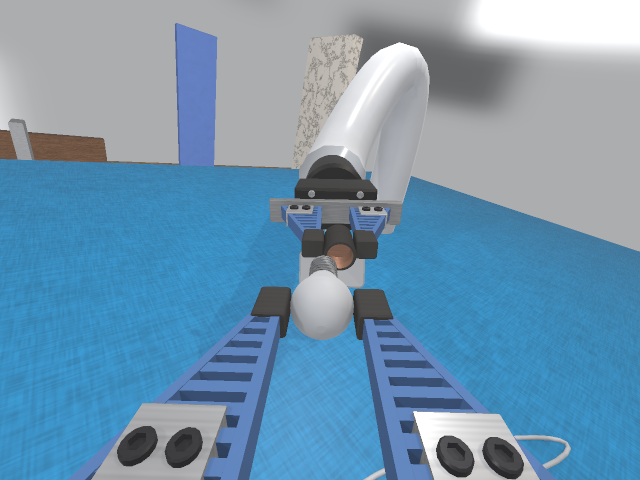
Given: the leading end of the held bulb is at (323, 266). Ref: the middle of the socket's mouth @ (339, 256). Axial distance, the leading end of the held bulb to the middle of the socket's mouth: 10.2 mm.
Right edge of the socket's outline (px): (353, 256)
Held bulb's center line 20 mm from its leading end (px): (322, 295)
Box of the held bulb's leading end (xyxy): [310, 255, 336, 277]
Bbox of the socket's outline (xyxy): [326, 244, 353, 268]
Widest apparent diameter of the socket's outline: 27 px
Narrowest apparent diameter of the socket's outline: 24 px
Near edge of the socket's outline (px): (339, 244)
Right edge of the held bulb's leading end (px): (336, 266)
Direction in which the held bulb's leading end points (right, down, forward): [0.03, -0.45, 0.89]
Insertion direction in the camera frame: [0.02, -0.39, 0.92]
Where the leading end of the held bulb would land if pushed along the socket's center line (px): (323, 256)
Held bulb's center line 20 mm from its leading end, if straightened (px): (323, 292)
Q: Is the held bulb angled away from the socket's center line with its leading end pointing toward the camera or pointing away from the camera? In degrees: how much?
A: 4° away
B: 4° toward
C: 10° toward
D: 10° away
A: B
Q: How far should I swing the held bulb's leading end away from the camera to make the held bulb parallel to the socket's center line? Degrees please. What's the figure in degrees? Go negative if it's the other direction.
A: 4
